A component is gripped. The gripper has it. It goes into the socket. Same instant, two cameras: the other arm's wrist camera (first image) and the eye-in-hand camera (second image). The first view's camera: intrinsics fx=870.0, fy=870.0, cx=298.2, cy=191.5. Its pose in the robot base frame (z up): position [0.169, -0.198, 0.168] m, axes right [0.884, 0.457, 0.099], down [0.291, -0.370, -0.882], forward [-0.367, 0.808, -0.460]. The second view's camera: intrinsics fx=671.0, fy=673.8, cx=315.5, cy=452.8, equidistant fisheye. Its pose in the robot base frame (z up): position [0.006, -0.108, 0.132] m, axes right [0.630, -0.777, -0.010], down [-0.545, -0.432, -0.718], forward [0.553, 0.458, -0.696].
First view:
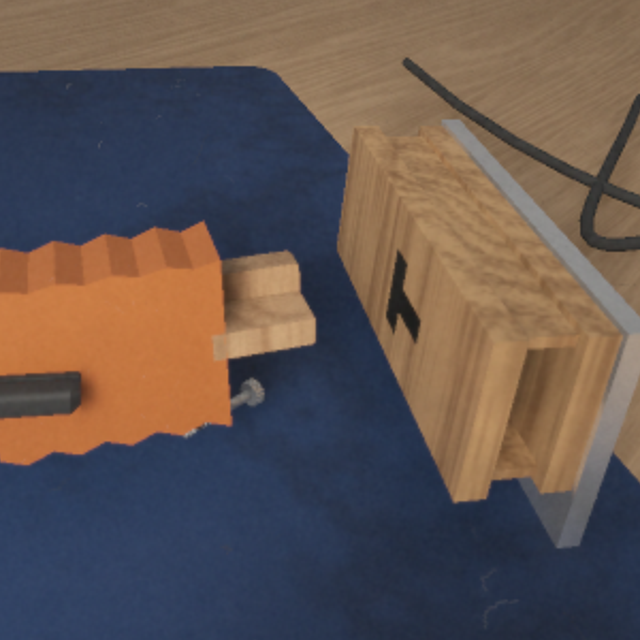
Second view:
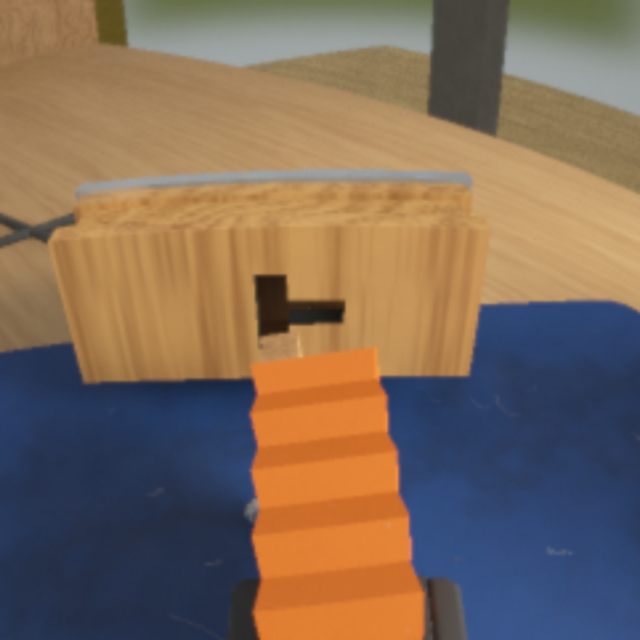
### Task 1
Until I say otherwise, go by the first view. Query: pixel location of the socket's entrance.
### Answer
(404, 307)

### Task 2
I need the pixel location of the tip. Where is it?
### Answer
(303, 308)

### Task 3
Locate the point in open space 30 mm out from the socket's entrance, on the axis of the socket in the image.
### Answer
(293, 312)

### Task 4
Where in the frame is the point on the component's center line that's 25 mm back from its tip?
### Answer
(204, 324)

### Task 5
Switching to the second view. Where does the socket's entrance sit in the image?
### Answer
(300, 312)

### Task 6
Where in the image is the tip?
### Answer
(318, 365)

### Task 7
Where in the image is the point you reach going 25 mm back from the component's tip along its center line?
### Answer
(328, 452)

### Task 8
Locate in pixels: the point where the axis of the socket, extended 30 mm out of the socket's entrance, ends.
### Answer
(298, 384)

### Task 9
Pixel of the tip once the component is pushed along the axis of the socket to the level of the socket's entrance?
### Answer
(317, 298)

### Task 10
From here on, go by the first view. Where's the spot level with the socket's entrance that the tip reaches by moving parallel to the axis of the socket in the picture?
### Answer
(412, 304)

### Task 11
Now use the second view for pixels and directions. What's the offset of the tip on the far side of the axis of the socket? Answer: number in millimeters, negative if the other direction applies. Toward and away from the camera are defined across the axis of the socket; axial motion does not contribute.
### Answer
-4.3

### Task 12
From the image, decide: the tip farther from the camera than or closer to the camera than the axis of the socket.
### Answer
Closer

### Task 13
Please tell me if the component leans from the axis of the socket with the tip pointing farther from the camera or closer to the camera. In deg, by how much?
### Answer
6 deg closer

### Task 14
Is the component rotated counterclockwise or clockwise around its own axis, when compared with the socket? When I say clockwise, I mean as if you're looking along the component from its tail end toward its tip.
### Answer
Counterclockwise

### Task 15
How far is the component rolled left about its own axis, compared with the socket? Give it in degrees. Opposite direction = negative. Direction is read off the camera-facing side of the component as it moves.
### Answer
6

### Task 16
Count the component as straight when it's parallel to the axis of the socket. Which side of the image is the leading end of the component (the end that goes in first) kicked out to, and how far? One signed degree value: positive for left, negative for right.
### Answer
4°

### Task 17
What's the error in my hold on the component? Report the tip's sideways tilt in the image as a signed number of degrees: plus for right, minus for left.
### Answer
-4°
